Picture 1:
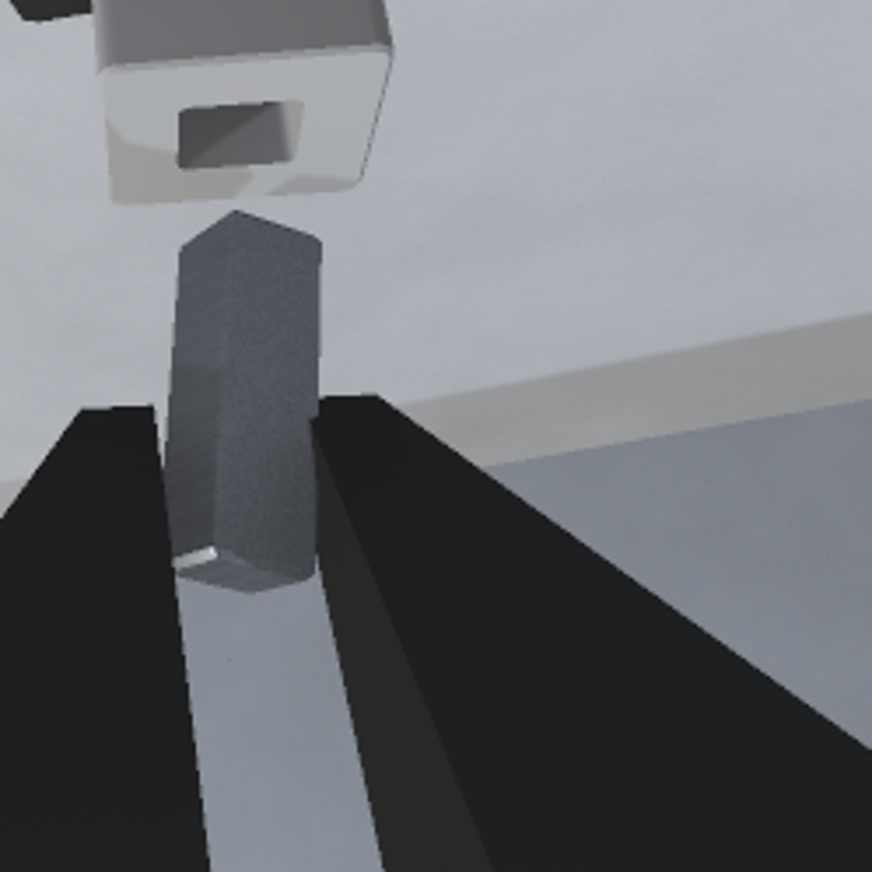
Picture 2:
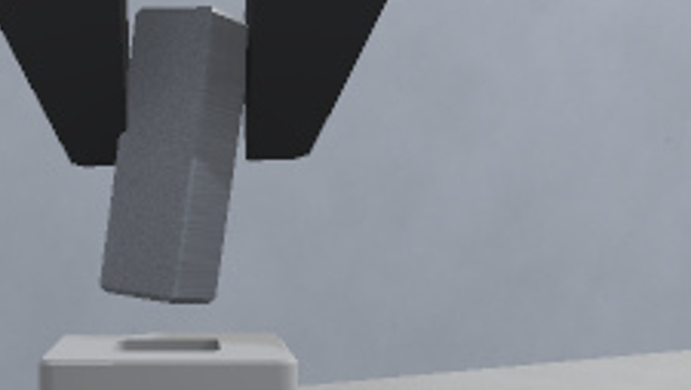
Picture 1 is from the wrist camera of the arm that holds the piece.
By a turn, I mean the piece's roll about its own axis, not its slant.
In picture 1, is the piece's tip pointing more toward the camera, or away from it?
Away
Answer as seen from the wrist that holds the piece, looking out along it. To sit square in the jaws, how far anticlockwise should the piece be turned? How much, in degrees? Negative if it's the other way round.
+29
